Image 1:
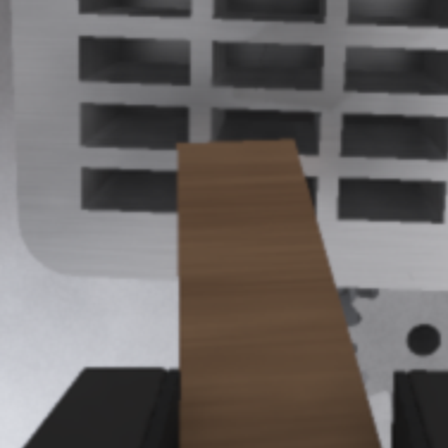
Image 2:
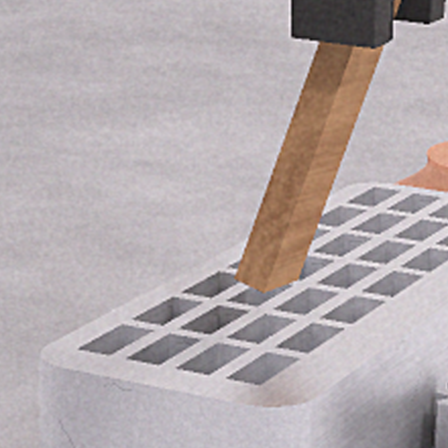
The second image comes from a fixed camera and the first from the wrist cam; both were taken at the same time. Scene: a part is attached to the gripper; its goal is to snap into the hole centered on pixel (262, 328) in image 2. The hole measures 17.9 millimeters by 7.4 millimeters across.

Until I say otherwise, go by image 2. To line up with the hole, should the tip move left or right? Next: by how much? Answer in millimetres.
0 mm
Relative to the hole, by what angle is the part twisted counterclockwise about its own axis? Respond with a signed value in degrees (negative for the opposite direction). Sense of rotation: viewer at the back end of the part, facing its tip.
2
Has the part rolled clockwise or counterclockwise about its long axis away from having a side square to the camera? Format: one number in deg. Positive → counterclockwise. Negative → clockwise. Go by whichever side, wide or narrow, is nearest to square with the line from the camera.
-18
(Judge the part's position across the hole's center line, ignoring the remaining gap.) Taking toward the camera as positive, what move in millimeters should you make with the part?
-5 mm
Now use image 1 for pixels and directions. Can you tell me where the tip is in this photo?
(236, 161)
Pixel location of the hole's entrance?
(265, 131)
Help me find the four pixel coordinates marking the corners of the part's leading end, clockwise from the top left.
(176, 142), (294, 138), (292, 178), (178, 182)
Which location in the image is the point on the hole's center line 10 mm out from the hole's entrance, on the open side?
(263, 144)
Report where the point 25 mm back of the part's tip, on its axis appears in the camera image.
(249, 255)
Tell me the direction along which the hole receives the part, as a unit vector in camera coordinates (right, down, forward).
[0.01, -0.21, 0.98]
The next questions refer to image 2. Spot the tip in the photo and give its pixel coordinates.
(266, 280)
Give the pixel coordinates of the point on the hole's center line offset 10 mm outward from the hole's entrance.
(263, 281)
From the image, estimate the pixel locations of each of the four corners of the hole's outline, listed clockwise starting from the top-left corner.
(225, 337), (265, 313), (297, 319), (258, 344)
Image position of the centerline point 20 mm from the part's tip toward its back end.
(299, 188)
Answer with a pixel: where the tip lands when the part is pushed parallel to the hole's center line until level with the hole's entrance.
(264, 336)
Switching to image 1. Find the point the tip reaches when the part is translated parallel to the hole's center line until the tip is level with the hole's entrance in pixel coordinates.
(240, 145)
